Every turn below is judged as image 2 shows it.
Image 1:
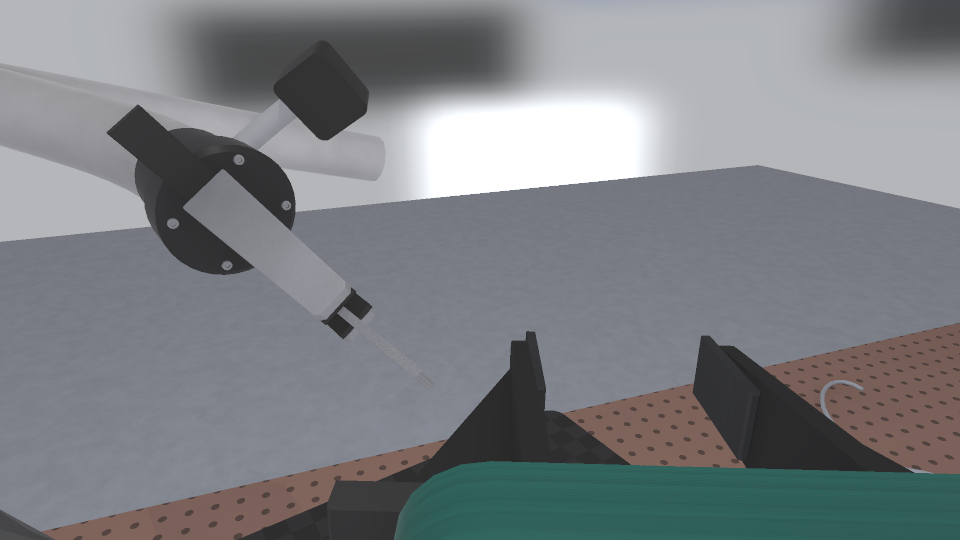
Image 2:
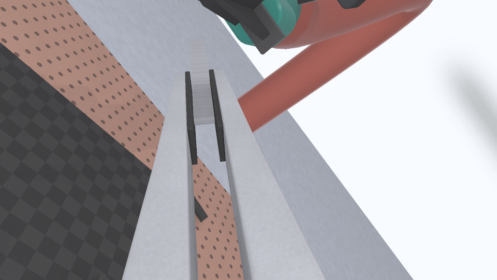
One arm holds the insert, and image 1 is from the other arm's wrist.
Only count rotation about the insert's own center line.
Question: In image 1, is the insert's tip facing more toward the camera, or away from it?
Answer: toward
